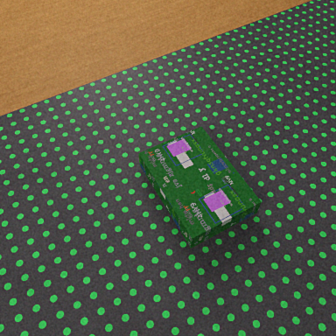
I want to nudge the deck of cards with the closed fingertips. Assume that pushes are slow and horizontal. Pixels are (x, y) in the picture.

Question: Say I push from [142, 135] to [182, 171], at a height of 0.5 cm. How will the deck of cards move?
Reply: It slides along with almost no turn.
